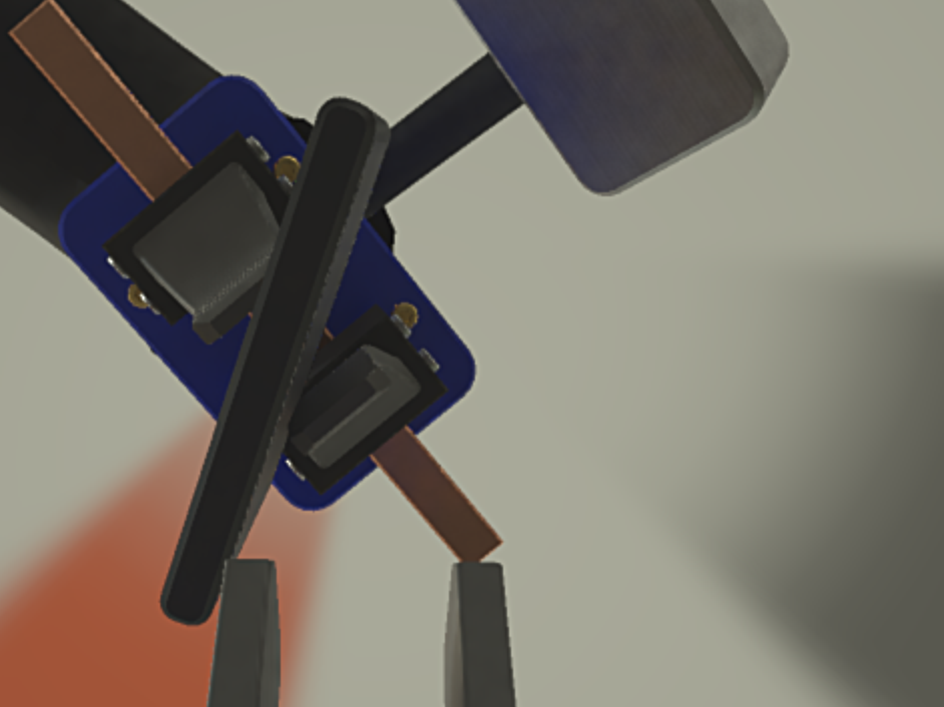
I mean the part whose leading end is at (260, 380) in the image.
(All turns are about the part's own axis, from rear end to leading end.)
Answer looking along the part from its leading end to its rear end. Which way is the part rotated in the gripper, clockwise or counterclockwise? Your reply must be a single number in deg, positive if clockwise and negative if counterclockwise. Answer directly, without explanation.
-32

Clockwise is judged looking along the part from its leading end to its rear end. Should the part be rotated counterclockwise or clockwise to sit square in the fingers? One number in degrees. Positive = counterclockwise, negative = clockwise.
-32

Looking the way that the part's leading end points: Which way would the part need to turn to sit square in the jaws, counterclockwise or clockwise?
counterclockwise

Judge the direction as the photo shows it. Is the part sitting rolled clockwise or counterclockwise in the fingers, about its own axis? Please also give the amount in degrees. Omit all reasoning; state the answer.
counterclockwise, 32°
